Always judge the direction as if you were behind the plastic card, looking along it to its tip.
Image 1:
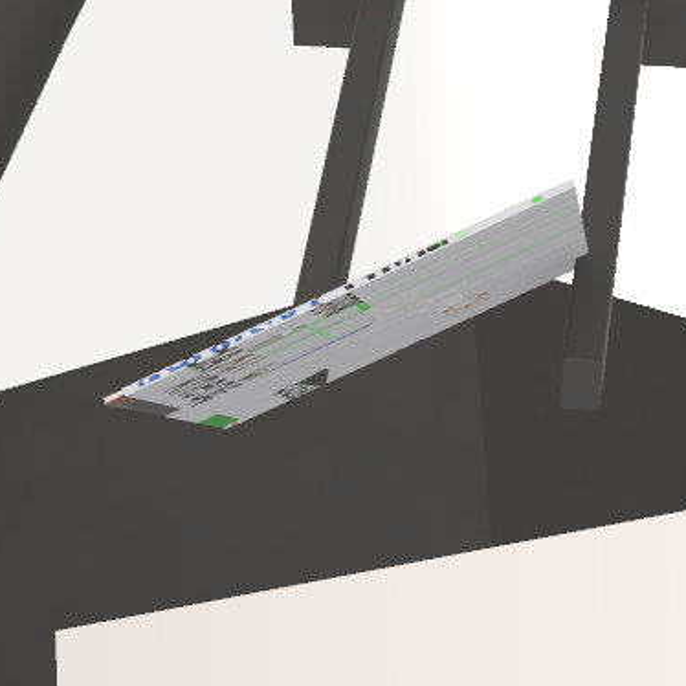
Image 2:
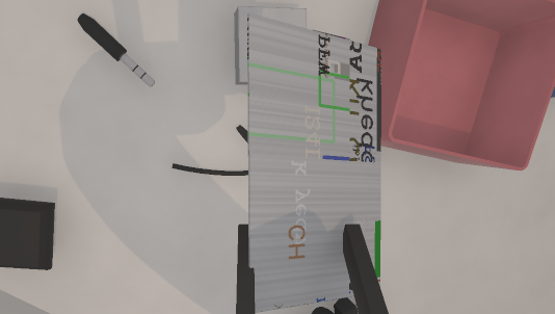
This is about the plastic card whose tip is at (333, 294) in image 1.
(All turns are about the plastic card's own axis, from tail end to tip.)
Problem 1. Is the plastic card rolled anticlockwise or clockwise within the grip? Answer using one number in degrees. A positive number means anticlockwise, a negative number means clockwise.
-30
